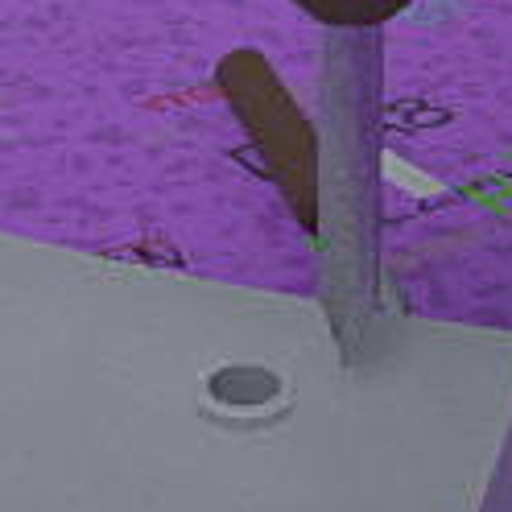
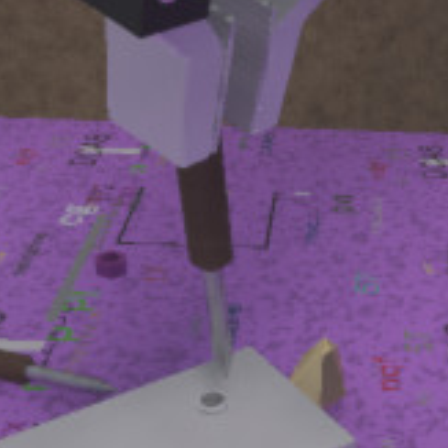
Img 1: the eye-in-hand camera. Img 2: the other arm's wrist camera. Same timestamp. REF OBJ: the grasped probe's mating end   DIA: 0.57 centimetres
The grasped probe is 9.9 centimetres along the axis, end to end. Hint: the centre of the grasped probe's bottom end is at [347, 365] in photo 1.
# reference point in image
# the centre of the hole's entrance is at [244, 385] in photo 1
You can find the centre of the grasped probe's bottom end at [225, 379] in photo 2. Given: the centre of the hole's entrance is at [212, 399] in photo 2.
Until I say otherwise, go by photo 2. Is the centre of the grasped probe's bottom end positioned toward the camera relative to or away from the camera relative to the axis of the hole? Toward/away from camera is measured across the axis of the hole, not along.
away
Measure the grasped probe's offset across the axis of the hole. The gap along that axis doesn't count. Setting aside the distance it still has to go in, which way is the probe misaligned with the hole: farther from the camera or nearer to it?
Farther
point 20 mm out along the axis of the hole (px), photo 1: [243, 204]
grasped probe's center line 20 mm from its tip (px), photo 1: [350, 184]
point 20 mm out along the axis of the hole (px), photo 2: [205, 339]
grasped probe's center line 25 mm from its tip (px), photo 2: [216, 304]
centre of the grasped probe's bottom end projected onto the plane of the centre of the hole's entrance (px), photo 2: [226, 379]
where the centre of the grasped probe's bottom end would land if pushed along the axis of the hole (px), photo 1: [347, 366]
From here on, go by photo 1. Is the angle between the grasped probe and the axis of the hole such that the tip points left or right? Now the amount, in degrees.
0.5 degrees right
